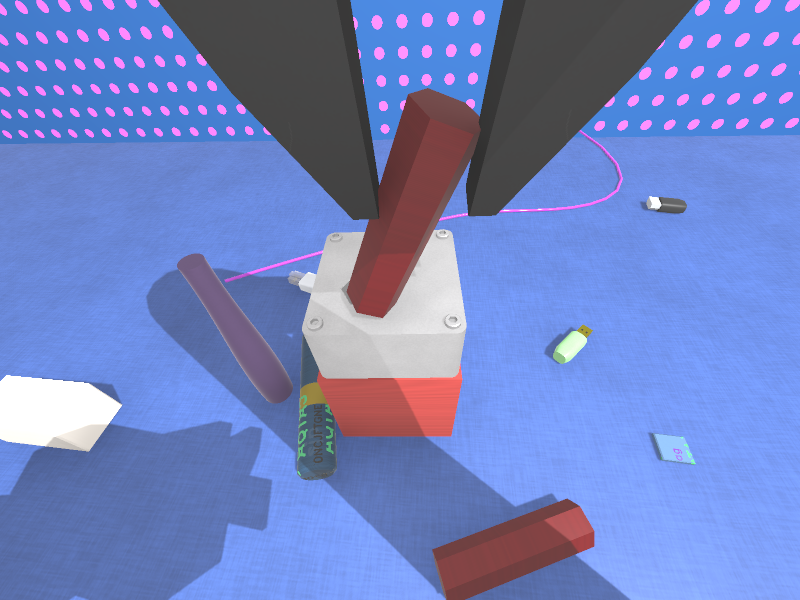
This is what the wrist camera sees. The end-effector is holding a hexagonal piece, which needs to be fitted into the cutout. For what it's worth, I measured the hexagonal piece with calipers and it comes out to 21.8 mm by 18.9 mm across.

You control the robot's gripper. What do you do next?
Swing the hexagonal piece's tail end 20° left and 8° away from the camera, pivoting on its leading end. Shift the hexagonal piece 1.9 mm left and 11.8 mm away from the camera. Then slide it straight in.
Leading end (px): [371, 297]
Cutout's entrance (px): [365, 287]
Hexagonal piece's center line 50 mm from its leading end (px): [411, 201]
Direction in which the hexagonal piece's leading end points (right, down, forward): [-0.31, 0.59, 0.74]
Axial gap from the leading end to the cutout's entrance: 5.3 mm
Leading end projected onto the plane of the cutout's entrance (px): [373, 305]
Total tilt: 21°
